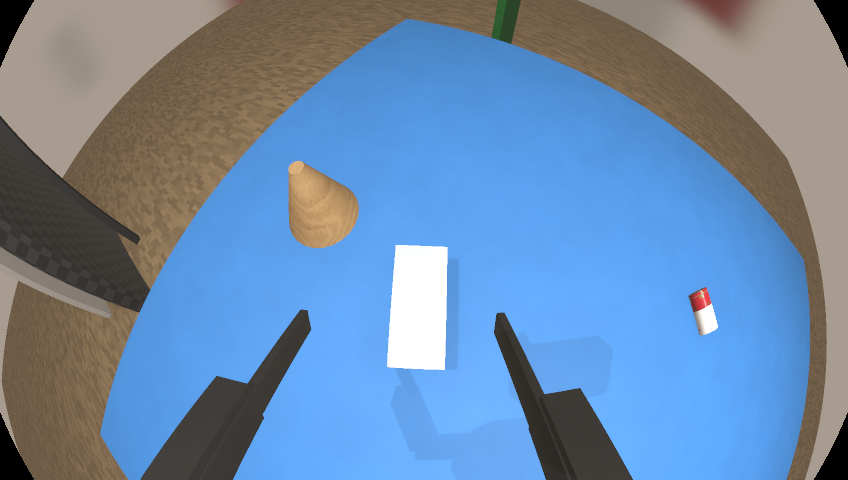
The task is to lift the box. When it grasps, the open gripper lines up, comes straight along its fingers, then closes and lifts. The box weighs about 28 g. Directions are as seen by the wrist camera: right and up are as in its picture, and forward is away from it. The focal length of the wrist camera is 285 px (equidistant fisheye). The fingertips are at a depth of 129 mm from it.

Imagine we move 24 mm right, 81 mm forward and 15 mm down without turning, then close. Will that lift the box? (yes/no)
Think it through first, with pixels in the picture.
Open fingertips: (381, 311) and (498, 310)
Their height above the table: 17 mm
Way in: clear.
The fingers overlap it by 24 mm from their tips.
Width at the pads: 39 mm
Once gripped, the pads press on it head-on.
Weight: about 28 g
Center of mass: (418, 308)
The pads can hold that.
Answer: yes

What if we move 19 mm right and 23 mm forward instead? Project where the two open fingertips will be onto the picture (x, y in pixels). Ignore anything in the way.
(356, 310) and (516, 309)

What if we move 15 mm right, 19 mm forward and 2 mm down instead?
(349, 316) and (512, 315)

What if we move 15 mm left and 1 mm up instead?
(283, 315) and (463, 322)

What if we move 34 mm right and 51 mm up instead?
(374, 214) and (560, 217)
